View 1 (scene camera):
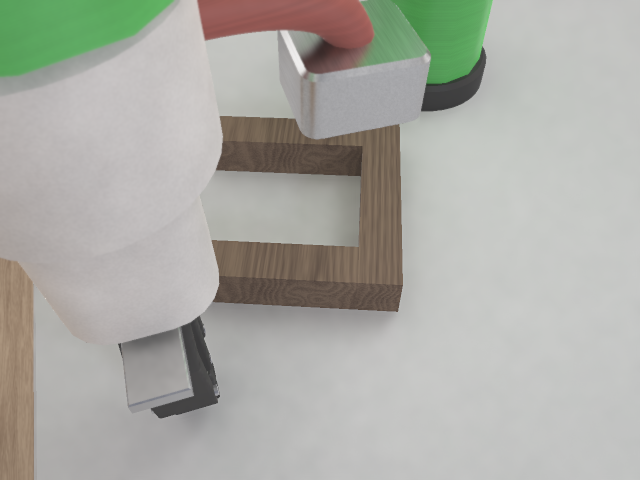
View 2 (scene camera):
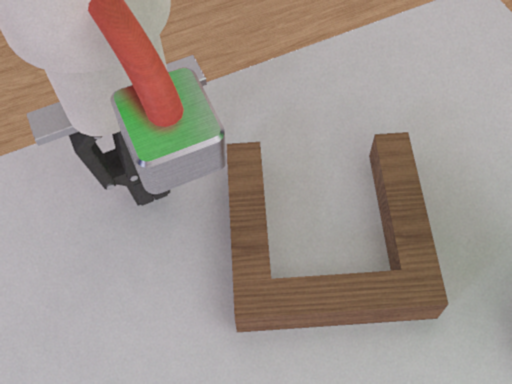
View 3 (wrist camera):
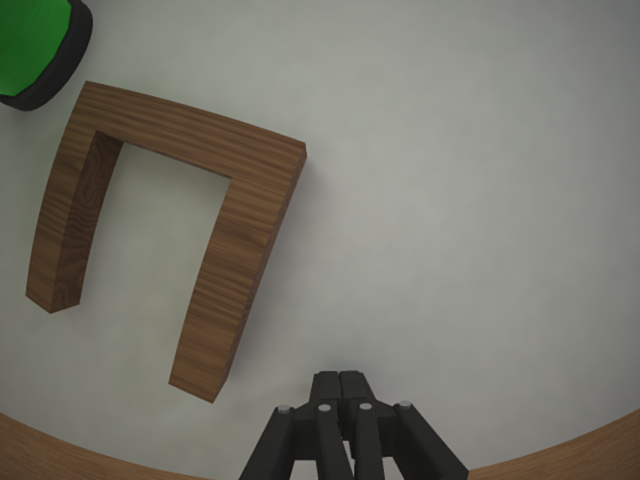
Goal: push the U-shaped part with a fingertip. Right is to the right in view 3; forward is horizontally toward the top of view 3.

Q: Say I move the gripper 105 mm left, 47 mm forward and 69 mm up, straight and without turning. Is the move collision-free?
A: Yes

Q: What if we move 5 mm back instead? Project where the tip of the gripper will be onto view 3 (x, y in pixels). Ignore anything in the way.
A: (338, 401)

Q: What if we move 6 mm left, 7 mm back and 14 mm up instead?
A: (326, 419)
